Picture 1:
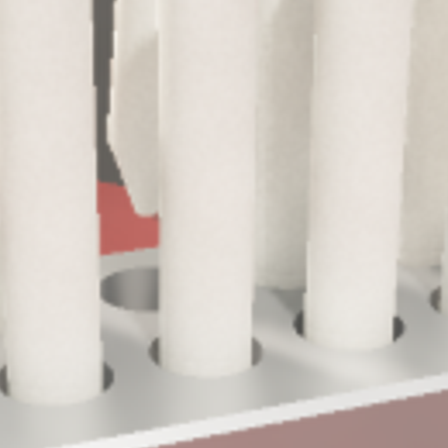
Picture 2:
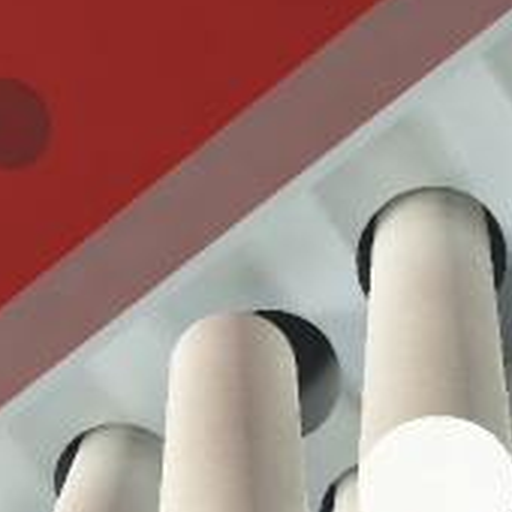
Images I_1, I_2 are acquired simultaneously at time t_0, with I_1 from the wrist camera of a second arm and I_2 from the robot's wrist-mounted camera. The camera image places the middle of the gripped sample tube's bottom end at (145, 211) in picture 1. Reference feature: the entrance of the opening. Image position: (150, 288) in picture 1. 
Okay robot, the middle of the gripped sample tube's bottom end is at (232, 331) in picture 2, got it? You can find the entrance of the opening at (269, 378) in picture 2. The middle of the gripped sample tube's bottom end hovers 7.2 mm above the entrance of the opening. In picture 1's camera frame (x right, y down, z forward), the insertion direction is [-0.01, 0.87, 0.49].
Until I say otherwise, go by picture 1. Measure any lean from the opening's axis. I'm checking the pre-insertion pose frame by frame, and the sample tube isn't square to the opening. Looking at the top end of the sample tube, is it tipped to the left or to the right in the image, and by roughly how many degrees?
To the right, about 5°
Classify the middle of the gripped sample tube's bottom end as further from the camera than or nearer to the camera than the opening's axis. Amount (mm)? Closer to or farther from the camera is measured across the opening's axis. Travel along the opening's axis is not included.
8 mm further
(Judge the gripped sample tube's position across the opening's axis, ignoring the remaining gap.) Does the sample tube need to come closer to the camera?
Yes.
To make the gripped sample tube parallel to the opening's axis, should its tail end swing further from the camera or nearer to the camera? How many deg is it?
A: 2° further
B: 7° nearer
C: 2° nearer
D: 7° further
A
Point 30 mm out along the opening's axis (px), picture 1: (147, 54)
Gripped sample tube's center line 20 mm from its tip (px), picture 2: (233, 420)
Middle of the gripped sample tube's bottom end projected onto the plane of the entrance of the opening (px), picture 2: (239, 304)
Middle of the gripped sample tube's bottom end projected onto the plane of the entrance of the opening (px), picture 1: (146, 263)
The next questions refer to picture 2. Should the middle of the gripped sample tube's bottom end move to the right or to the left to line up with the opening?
Right
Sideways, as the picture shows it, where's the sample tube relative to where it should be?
Too far left
